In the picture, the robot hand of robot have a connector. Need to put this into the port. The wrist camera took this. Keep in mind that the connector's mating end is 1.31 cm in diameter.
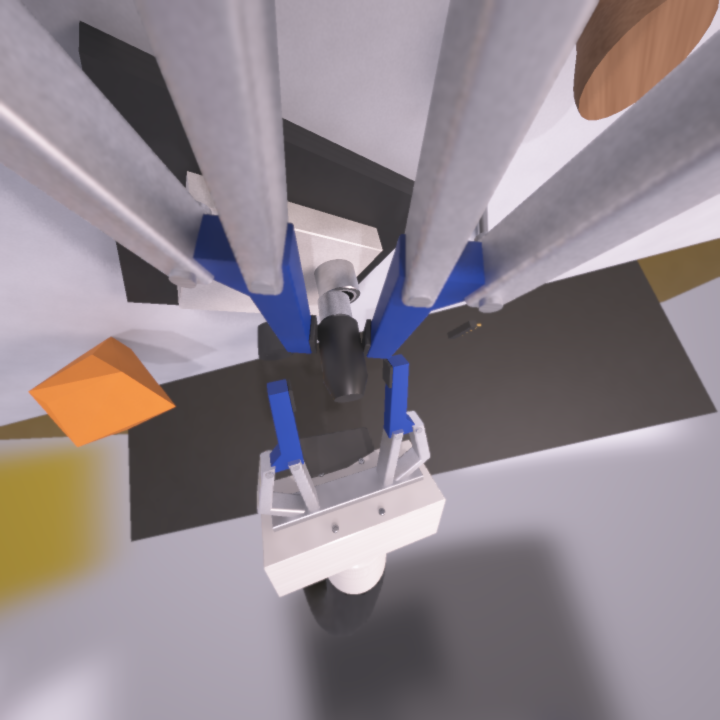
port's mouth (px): [340, 298]
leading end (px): [332, 297]
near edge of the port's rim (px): [339, 291]
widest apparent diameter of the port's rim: 28 px
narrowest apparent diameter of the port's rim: 13 px
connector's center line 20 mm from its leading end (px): [339, 340]
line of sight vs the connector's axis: 55.6°
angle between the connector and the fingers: 83.0°
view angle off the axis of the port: 63.3°
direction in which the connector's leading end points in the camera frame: [-0.17, -0.92, 0.36]
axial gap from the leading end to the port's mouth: 9 mm
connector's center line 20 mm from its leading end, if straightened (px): [342, 342]
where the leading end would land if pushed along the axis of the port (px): [328, 277]
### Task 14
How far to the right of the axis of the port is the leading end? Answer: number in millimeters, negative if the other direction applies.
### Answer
-3
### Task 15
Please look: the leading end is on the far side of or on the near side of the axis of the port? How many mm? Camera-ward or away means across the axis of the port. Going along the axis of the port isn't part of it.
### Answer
21 mm to the near side
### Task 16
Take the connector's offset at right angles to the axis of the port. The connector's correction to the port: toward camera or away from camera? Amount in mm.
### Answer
Away from camera, 21 mm.
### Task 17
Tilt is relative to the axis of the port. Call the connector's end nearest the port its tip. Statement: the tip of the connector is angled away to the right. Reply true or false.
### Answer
true
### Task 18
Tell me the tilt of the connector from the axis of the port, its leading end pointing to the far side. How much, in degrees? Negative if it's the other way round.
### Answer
+7.3
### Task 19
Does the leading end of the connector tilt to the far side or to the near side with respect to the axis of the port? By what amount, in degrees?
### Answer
7.3° to the far side
